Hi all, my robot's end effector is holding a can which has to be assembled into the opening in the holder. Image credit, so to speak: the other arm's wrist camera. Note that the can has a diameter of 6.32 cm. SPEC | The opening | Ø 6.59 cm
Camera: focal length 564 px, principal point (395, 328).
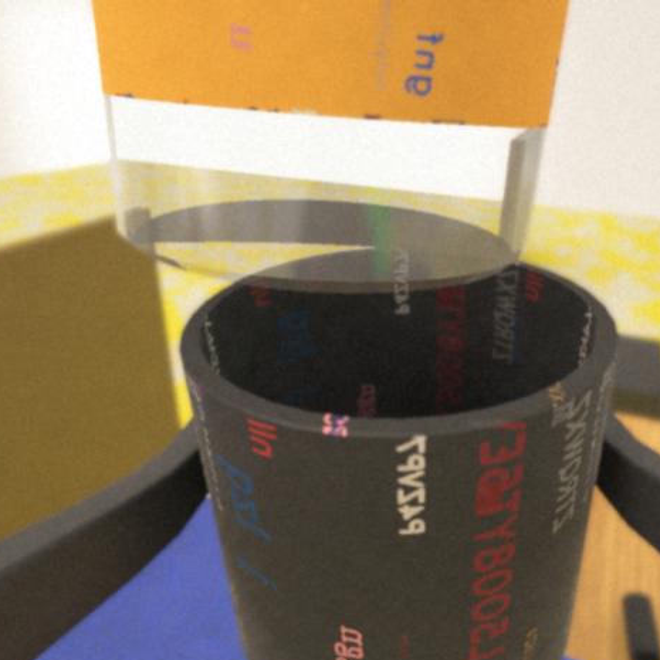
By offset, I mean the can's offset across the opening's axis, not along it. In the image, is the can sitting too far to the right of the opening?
No

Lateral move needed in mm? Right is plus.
10.5 mm

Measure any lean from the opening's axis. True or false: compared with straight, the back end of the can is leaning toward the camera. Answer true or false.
false

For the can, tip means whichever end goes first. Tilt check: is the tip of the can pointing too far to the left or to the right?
left

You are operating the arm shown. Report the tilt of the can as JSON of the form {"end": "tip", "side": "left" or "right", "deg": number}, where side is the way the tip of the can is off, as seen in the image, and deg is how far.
{"end": "tip", "side": "left", "deg": 6}

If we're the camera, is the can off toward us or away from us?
away from us

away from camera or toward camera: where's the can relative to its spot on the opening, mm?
away from camera, 1.4 mm

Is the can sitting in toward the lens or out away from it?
out
